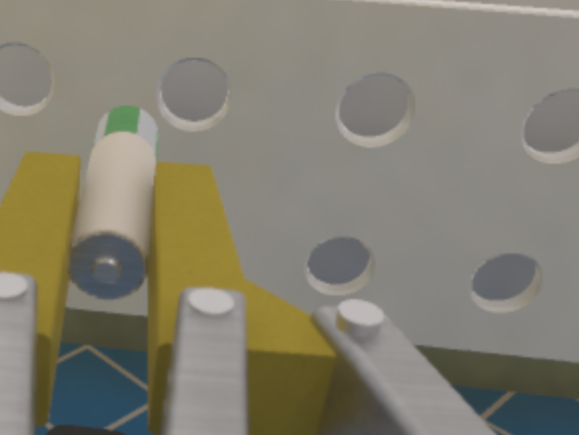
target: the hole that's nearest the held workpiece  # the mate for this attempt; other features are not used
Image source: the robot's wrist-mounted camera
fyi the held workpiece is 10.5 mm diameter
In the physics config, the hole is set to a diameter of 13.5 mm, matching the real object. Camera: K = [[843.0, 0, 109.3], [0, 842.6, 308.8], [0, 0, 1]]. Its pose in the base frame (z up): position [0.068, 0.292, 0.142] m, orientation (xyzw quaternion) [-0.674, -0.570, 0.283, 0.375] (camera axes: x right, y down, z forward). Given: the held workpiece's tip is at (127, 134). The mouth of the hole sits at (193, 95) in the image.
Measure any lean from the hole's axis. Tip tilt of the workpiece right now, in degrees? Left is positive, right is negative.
+3°
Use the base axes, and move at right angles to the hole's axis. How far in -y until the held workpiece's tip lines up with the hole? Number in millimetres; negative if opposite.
-9.9
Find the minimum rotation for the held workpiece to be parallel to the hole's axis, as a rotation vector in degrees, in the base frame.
[0, 0, -3]
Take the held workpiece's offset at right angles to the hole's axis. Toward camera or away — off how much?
0.9 mm toward the camera.
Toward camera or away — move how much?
0.9 mm away from the camera.
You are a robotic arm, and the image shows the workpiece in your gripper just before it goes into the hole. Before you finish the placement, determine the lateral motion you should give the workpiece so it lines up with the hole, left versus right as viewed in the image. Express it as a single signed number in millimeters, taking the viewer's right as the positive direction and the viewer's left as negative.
+10.5 mm
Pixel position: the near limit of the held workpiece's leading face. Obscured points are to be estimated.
(132, 106)
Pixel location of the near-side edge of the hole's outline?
(200, 62)
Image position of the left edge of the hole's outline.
(160, 89)
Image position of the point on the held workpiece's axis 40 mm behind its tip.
(109, 251)
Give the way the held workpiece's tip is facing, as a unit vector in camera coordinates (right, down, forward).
[0.08, -0.56, 0.83]
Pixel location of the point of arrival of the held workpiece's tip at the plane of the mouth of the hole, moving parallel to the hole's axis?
(142, 81)
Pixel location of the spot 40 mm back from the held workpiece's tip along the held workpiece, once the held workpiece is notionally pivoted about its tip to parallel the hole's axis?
(95, 250)
